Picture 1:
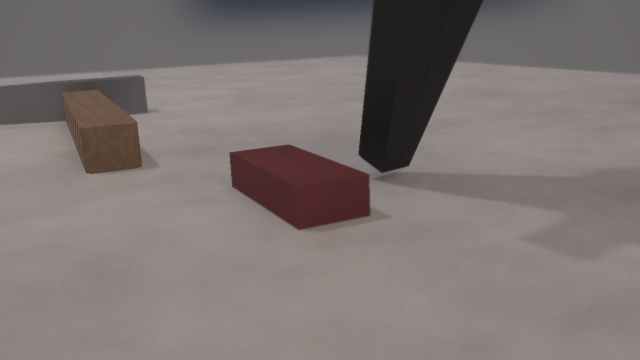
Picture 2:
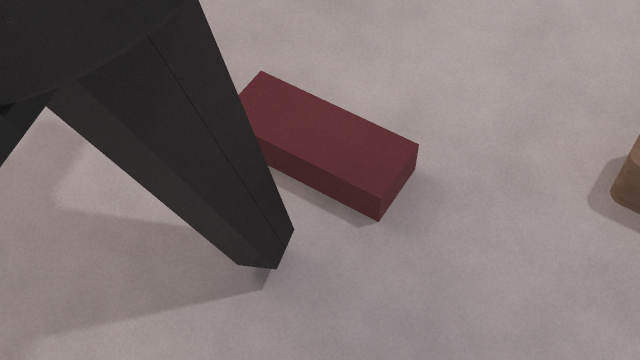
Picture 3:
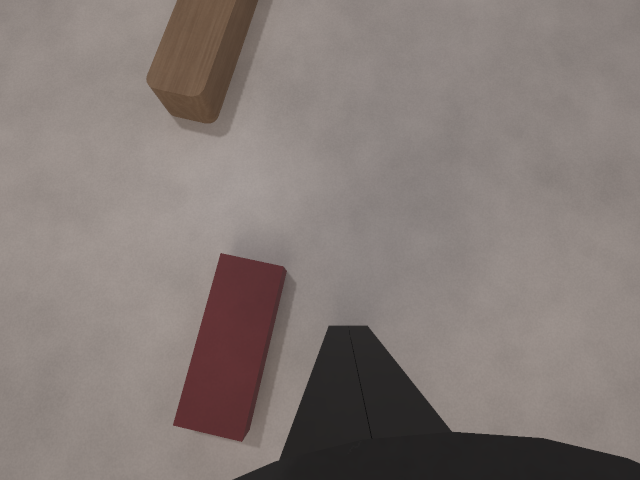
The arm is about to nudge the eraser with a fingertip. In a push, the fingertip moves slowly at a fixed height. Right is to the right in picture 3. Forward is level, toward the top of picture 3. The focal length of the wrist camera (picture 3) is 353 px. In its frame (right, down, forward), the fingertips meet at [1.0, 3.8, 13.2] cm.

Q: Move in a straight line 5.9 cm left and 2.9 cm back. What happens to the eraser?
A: It slides, and turns clockwise by about 35° (seen from above).

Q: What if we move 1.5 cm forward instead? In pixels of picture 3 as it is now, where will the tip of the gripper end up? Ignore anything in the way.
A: [346, 299]
